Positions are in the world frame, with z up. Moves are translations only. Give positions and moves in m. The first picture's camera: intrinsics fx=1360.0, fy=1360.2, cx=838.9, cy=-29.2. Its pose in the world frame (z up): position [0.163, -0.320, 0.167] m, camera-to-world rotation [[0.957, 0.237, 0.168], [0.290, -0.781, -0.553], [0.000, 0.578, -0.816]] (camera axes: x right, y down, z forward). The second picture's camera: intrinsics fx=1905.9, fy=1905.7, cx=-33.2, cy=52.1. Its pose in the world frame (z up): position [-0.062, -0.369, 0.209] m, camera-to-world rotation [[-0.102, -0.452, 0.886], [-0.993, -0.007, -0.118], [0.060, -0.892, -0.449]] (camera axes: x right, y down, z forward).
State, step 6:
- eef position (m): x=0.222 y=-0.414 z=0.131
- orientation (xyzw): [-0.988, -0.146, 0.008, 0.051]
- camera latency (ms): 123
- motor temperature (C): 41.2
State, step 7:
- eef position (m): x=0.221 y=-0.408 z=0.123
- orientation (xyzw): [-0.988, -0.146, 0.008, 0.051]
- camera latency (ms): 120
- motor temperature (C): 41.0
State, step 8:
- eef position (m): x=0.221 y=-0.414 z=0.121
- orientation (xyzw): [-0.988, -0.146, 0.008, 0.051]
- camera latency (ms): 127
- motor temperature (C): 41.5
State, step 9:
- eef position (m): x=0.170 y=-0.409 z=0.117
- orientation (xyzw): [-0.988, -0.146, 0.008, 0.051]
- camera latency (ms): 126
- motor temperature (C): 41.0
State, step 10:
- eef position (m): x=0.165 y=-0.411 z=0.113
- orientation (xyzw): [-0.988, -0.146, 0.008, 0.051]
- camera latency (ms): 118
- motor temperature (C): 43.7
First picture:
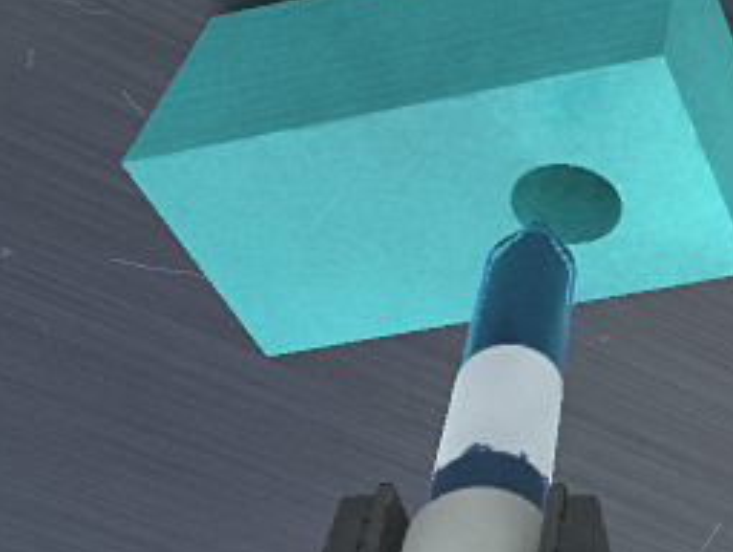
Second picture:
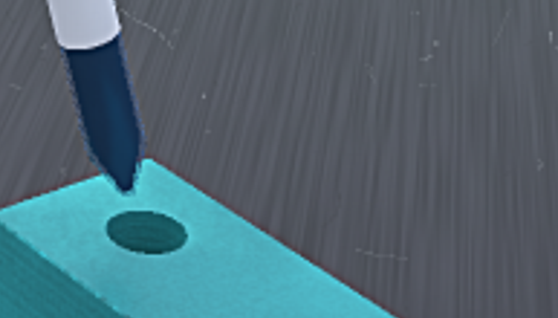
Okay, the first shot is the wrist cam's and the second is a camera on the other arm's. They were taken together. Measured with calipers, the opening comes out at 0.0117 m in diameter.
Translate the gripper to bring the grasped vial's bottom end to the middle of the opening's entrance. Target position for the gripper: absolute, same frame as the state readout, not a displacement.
x=0.167 y=-0.415 z=0.105
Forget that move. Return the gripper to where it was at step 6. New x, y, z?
x=0.222 y=-0.414 z=0.131
